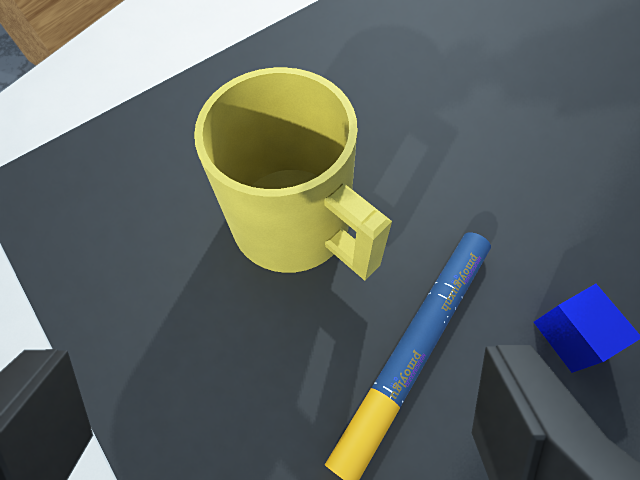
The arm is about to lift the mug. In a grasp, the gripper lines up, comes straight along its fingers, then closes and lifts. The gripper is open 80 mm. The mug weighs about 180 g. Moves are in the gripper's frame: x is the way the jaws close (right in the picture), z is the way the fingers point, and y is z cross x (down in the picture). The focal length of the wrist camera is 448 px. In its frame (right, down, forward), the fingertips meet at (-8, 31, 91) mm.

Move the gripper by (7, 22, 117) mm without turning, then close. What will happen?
It's held firmly, and lifts cleanly.

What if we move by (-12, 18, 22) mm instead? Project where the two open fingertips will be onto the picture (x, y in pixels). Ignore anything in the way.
(93, 385) and (396, 383)
